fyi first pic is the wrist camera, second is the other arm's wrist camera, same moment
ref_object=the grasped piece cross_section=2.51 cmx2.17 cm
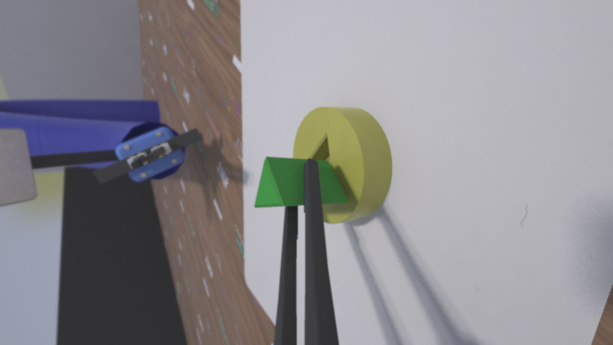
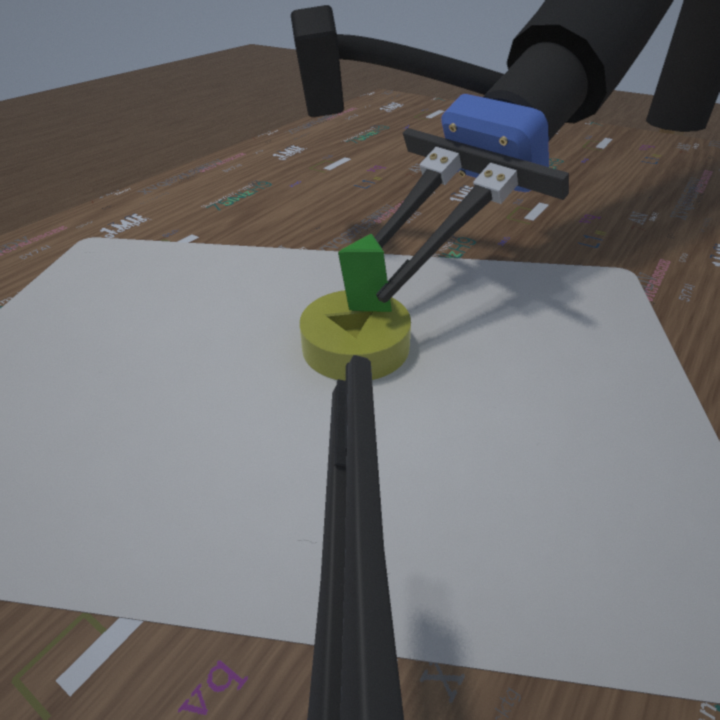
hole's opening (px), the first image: (320, 162)
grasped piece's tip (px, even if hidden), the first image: (331, 189)
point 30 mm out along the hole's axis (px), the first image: (269, 167)
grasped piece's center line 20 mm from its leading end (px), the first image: (299, 189)
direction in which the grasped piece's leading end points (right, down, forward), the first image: [0.80, 0.03, 0.60]
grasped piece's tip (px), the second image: (373, 305)
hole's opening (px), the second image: (351, 320)
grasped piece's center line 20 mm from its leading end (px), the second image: (368, 274)
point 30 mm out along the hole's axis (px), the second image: (350, 272)
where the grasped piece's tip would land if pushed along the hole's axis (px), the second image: (373, 308)
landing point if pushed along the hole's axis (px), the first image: (334, 188)
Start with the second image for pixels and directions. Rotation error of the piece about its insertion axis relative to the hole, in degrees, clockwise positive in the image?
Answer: -34
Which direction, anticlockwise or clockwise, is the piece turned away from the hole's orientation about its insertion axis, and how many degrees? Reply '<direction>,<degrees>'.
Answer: anticlockwise,34
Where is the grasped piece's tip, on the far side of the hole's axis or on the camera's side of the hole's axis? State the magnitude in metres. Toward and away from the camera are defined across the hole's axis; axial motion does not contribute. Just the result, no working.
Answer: 0.0113 m to the far side
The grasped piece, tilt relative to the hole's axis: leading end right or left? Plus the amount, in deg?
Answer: 8 degrees right
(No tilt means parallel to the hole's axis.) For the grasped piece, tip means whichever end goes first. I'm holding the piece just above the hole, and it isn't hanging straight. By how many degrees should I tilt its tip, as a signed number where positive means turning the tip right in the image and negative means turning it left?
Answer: -8°
